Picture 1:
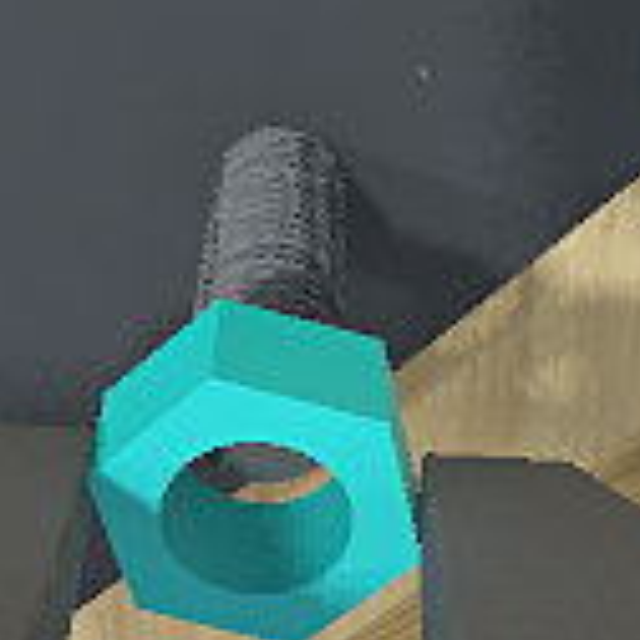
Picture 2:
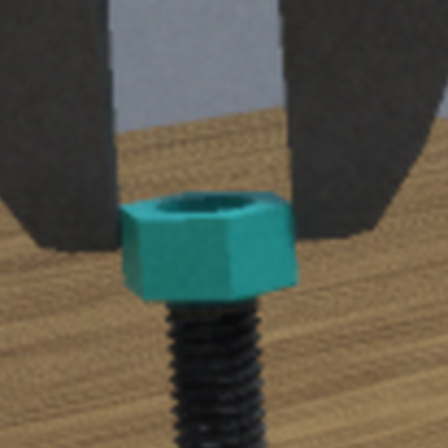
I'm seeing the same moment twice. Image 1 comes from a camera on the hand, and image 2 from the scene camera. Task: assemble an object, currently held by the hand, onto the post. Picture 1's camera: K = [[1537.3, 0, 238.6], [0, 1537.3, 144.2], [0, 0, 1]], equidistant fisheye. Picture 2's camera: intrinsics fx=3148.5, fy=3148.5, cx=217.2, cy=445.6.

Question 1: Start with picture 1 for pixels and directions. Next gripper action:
It's lined up and straight, so push it straight on.
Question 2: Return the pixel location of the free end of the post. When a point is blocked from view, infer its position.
(262, 419)
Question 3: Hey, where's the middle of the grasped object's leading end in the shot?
(262, 431)
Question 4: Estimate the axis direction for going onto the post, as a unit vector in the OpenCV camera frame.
[0.05, -0.40, 0.92]
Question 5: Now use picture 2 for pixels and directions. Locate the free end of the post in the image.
(211, 298)
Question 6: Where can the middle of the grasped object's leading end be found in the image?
(210, 287)
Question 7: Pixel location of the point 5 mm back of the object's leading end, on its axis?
(207, 238)
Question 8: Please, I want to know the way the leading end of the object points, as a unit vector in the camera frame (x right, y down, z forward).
[0.06, 0.97, 0.23]
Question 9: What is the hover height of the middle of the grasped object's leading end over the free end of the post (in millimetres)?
1
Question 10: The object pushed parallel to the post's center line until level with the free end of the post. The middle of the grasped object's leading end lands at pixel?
(211, 298)
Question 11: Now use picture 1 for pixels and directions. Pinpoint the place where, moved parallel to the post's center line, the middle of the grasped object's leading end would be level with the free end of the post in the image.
(263, 420)
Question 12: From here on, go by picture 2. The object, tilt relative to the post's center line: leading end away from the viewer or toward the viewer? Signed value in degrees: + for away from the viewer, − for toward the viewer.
0.0
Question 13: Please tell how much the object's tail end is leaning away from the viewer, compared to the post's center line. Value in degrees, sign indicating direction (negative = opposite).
0.0
